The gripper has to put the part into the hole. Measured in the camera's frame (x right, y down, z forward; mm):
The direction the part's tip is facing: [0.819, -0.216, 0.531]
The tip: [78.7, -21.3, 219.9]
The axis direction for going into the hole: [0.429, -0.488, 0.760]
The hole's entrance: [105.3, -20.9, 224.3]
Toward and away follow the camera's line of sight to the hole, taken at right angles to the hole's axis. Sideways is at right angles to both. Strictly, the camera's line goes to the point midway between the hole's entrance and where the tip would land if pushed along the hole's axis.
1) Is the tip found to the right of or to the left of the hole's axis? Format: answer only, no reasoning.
left
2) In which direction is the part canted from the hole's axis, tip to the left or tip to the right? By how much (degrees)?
30° right
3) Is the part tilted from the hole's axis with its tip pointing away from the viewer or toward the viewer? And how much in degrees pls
6° away
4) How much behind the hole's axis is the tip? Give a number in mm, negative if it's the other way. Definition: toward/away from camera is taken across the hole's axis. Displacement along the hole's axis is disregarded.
-2.3
